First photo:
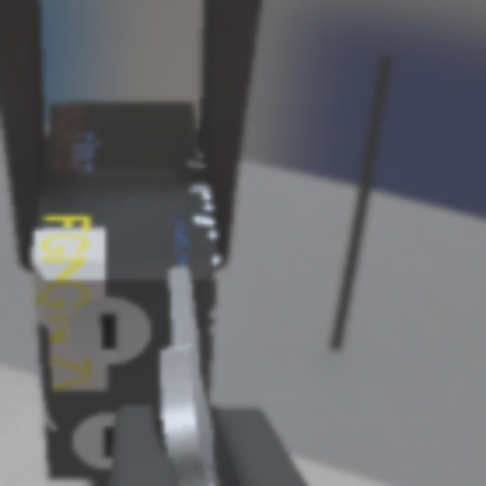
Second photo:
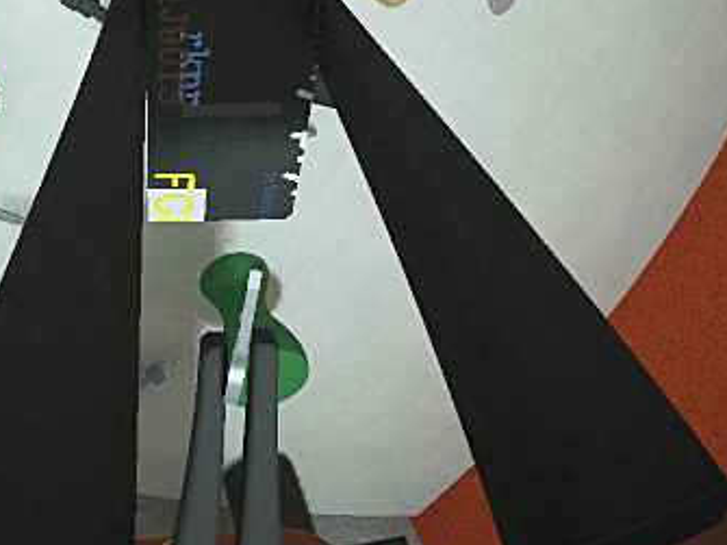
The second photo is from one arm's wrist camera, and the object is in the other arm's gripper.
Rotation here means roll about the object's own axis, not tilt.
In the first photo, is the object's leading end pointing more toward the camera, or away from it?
Away

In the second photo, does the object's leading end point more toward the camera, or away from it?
Toward

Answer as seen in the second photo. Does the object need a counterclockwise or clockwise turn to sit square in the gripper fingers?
Counterclockwise
